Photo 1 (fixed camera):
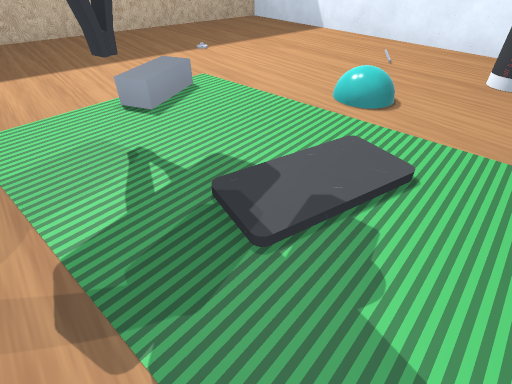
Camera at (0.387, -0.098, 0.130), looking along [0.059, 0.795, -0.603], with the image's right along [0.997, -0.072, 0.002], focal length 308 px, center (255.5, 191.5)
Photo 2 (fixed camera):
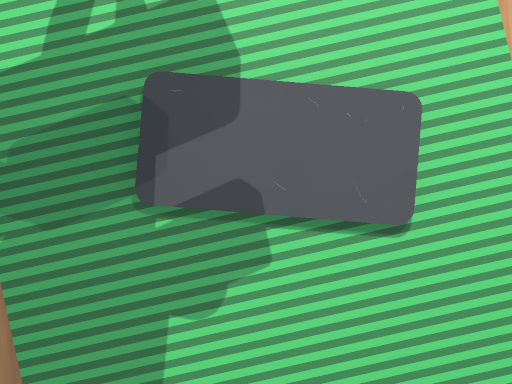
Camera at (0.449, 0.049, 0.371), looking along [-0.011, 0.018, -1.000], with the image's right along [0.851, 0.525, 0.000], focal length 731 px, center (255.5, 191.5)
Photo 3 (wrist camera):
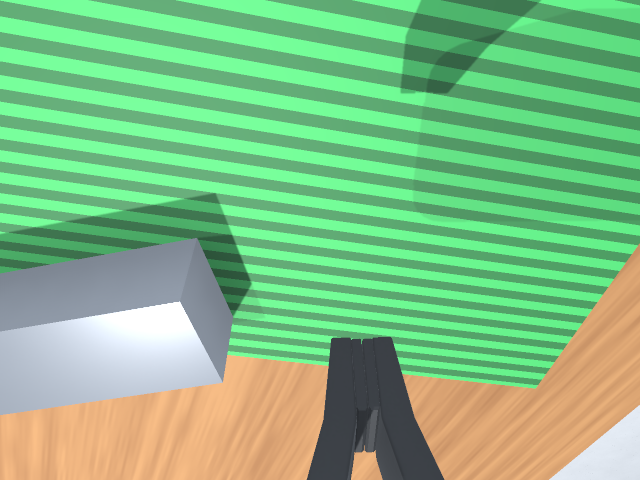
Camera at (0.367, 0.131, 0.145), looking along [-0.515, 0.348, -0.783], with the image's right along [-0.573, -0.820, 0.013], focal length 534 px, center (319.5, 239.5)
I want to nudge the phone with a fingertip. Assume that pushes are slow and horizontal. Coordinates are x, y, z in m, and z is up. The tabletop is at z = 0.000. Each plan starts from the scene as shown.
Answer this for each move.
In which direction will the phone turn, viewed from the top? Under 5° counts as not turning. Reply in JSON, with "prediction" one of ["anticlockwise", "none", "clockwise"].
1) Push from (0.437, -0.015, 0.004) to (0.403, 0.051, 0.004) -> {"prediction": "clockwise"}
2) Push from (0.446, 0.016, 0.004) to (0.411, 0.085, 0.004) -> {"prediction": "clockwise"}
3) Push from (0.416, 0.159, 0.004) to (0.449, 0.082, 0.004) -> {"prediction": "clockwise"}
